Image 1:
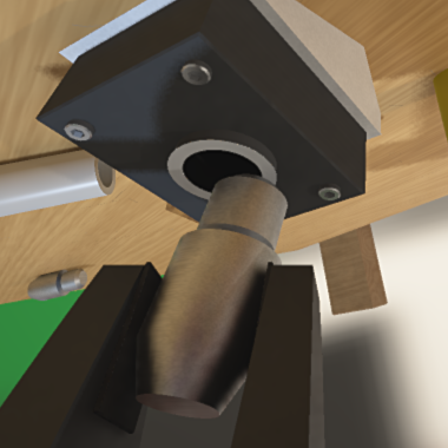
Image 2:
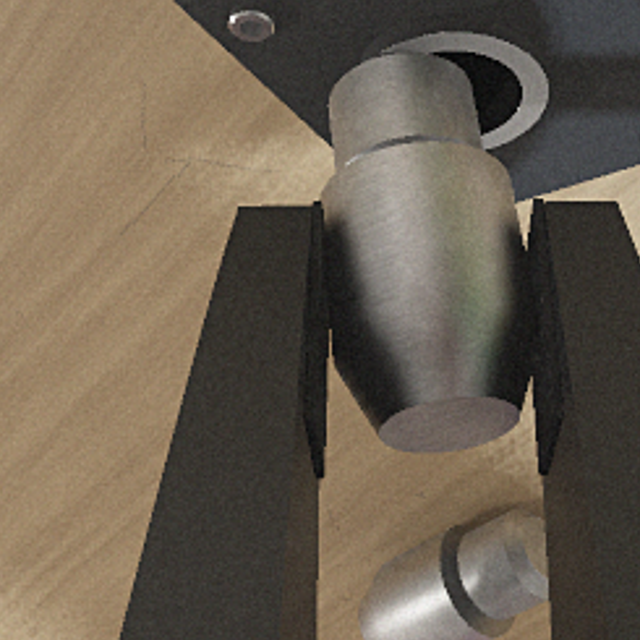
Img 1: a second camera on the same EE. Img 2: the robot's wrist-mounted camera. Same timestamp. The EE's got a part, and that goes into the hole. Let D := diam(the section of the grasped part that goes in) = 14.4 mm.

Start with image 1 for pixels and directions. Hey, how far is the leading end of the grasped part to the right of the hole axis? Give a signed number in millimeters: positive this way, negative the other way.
6.4

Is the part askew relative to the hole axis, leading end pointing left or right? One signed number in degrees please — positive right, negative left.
6.2

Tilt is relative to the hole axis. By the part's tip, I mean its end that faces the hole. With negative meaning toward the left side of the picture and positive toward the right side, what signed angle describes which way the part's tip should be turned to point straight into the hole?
-6.2°

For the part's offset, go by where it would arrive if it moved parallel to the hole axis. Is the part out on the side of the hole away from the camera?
Yes

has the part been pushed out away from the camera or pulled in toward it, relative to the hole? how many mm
pushed out away from the camera, 1.8 mm
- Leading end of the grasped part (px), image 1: (253, 189)
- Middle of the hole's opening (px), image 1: (223, 173)
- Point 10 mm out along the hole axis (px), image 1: (210, 220)
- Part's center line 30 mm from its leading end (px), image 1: (196, 355)
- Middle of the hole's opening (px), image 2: (450, 97)
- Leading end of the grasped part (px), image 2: (397, 82)
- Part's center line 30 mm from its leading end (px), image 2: (438, 353)
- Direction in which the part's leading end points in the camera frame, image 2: [-0.12, -0.81, 0.58]
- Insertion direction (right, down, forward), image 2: [-0.01, -0.81, 0.59]
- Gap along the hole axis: 1.0 mm
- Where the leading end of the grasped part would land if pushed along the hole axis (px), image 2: (397, 75)
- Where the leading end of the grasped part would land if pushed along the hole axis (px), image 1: (254, 185)
